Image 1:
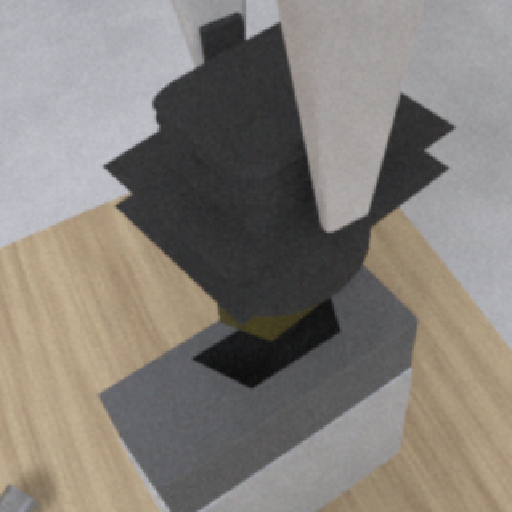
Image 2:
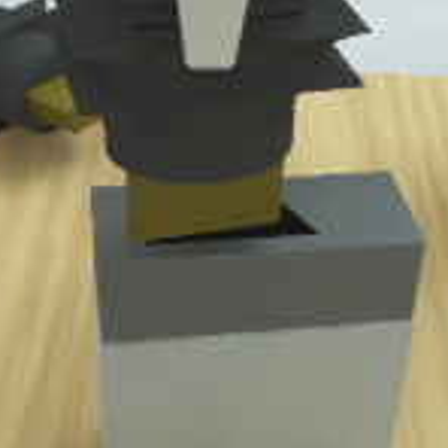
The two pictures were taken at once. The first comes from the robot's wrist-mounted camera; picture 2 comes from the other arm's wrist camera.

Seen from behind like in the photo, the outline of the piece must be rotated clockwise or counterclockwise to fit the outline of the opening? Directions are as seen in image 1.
clockwise

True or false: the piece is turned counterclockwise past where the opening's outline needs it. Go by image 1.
True

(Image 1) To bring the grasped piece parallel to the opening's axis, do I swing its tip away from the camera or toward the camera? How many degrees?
0°

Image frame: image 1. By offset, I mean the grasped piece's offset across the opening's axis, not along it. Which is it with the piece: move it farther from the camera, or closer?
Move it closer to the camera, 8 mm.

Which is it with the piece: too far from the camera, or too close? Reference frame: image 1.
Too far from the camera, 8 mm.

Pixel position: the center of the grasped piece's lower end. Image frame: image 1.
(291, 299)

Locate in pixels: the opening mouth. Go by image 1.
(278, 337)

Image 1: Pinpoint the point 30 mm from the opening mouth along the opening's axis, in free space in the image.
(269, 262)

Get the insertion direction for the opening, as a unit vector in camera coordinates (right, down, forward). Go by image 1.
[0.04, 0.57, 0.82]

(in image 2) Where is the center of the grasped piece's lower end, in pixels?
(198, 217)

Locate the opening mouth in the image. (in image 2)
(227, 219)

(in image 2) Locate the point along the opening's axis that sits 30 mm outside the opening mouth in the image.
(232, 107)

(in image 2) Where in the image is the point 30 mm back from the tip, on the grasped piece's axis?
(200, 101)

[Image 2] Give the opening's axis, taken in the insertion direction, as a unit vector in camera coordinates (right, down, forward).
[-0.06, 0.80, 0.60]

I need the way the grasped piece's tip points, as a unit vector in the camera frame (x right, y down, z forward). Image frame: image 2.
[-0.05, 0.80, 0.60]

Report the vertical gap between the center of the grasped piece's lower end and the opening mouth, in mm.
4 mm

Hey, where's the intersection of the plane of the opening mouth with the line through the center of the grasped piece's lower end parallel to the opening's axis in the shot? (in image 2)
(198, 233)

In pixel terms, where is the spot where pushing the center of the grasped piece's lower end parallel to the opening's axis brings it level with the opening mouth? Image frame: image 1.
(292, 309)
